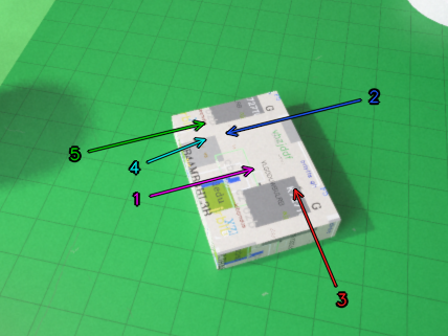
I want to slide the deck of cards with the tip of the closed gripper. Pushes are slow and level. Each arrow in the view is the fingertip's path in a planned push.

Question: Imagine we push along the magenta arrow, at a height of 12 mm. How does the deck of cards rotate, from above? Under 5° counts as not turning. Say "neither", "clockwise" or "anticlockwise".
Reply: neither
